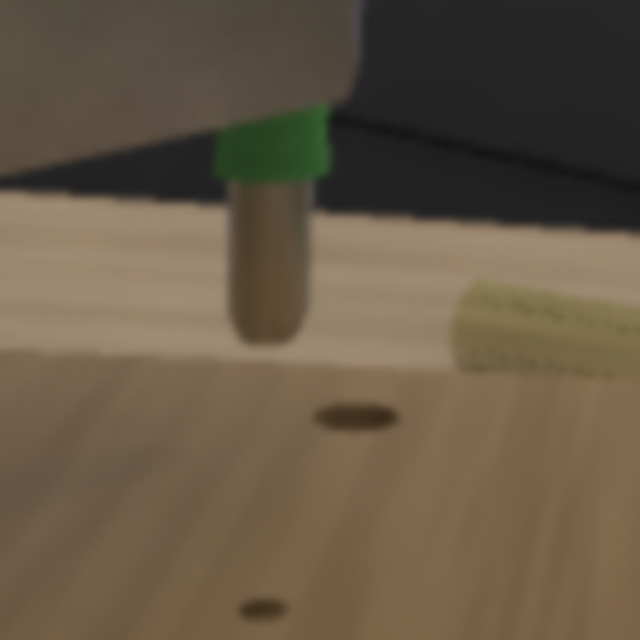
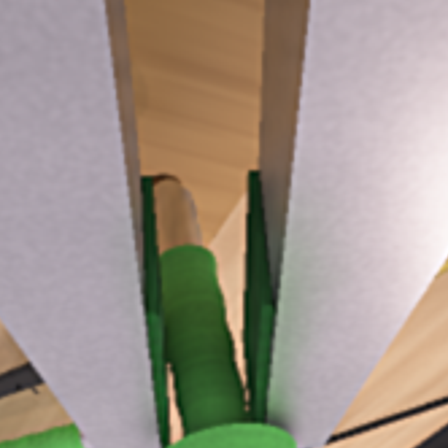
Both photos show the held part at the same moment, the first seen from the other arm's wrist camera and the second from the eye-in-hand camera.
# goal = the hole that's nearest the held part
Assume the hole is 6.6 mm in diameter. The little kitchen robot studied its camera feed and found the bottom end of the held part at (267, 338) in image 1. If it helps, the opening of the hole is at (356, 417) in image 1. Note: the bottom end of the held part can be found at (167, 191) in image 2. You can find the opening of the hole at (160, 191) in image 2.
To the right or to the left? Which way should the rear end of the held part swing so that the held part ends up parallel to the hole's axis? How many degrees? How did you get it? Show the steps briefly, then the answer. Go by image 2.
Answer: Tip at (167, 191)
30 mm back along its center line: (206, 377)
If it were straight, that would be at (200, 381)
The difference has a component of 6.1 px to the right
At about 8.2 px/mm, that's 6.1 / 8.2 = 0.7 mm
Its rear end leans asin(0.7 / 30) = 1° that way, so its tip points to the left
Answer: 1 deg left

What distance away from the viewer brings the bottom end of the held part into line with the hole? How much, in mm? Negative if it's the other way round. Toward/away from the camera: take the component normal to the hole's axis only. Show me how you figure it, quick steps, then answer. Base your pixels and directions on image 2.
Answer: Image 2: tip at (167, 191), hole at (160, 191)
Image 1: tip at (267, 338), hole at (356, 417)
Let g be the gap along the axis, d the offset away from image 2's camera, and s the offset to the right in image 2
s ≈ 0.9 mm
In image 2 it looks 0.2 mm out along the axis: 0.74 g + 0.67 d = 0.2
In image 1 it looks -7.1 mm across the axis (right is positive): 0.92 d - 0.39 s = -7.1
Solving: g = 6.9 mm, d = -7.3 mm
Answer: 7.3

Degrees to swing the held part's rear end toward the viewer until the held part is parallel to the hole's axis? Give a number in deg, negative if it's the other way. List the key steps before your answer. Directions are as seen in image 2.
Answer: If it were straight, the held part would be seen about 48° from end-on
It's seen about 47° from end-on
Its rear end leans 48 - 47 = 1° toward the viewer, so its tip points away from the viewer
Answer: -1
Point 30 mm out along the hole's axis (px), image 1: (378, 38)
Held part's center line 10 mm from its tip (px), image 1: (270, 209)
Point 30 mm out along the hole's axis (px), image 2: (190, 367)
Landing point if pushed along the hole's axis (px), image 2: (160, 152)
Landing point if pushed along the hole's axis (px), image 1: (262, 426)
